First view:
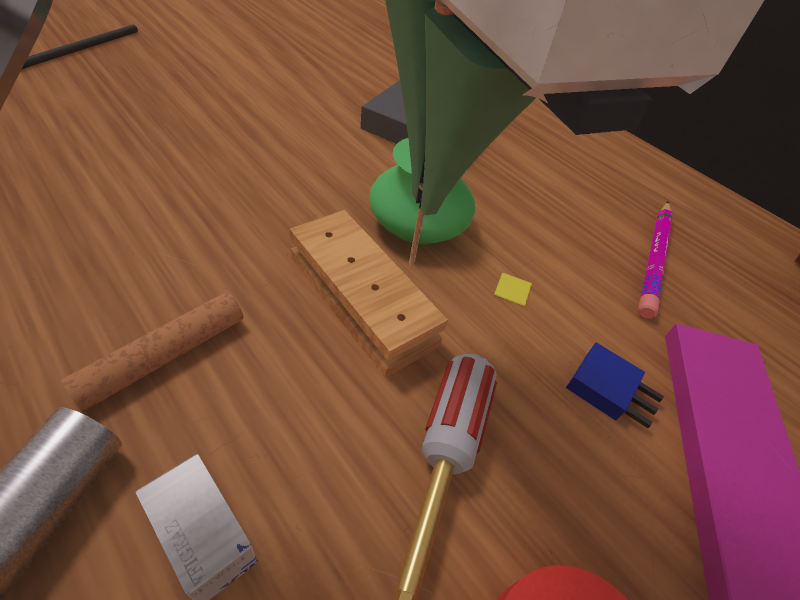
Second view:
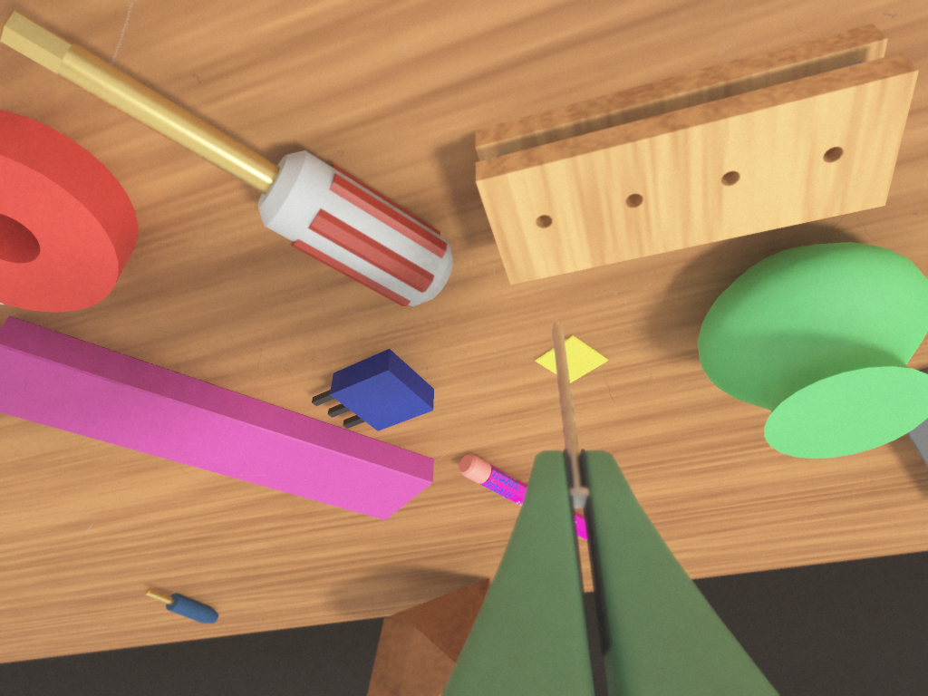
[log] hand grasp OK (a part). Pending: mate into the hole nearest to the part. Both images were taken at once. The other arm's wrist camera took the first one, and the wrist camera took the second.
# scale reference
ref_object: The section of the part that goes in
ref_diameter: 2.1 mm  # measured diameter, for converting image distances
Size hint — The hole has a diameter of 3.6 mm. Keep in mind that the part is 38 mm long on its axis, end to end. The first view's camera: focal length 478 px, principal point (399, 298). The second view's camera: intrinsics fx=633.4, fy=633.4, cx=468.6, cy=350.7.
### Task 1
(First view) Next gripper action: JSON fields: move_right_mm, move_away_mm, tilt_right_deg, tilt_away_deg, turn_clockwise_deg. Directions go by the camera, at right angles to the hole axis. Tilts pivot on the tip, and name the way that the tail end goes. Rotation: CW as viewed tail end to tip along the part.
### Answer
{"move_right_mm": 0.1, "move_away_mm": 0.0, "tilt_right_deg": 0, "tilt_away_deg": 0, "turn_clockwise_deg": 0}
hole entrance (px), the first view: (401, 317)
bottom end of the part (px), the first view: (410, 268)
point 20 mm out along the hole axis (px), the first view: (407, 285)
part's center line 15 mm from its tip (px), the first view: (416, 238)
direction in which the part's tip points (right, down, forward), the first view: [-0.12, 0.65, 0.75]
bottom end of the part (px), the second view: (556, 318)
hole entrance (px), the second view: (543, 222)
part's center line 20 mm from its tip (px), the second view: (566, 404)
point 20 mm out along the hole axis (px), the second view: (551, 285)
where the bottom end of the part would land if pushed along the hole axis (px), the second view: (544, 221)
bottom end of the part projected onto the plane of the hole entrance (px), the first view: (401, 317)

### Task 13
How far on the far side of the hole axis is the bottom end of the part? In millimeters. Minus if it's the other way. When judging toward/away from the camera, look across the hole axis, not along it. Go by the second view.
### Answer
-0.1
